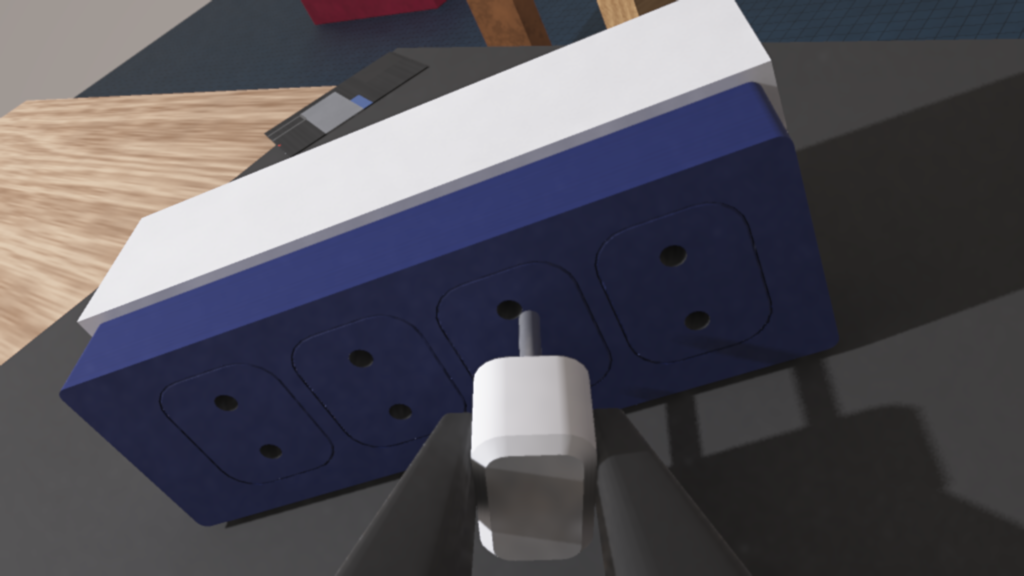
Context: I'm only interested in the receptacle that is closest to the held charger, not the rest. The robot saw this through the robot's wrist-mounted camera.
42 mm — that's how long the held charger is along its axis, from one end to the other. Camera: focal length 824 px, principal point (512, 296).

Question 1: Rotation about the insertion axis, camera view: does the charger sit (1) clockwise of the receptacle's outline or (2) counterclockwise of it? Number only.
1

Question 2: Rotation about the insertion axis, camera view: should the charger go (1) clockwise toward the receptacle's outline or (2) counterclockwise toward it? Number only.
2

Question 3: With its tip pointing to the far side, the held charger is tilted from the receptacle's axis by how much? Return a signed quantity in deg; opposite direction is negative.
-3

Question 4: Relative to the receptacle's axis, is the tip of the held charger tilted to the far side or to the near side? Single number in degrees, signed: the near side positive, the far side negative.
+3

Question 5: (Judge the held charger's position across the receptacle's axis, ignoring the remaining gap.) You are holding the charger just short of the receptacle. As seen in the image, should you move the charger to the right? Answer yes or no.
No

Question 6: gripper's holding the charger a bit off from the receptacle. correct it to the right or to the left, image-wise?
to the left

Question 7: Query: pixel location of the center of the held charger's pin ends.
(530, 347)

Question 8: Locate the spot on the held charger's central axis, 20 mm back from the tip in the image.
(532, 418)

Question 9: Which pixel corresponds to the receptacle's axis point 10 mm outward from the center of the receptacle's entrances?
(526, 371)

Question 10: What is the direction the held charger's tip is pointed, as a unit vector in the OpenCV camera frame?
[-0.01, -0.67, 0.75]

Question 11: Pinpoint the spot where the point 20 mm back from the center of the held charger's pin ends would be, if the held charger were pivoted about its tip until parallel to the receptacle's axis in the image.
(532, 415)

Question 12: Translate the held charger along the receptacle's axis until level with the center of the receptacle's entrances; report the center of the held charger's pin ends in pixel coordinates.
(530, 340)
